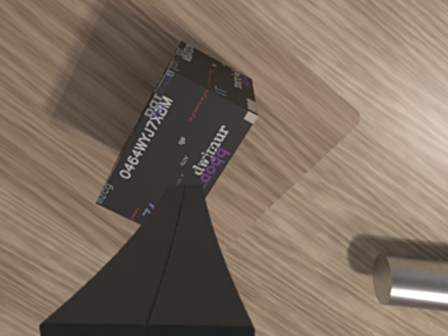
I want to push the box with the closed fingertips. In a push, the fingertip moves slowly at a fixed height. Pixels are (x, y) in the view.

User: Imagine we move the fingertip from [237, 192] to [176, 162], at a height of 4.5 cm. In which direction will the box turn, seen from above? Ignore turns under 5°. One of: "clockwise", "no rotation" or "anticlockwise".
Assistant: clockwise
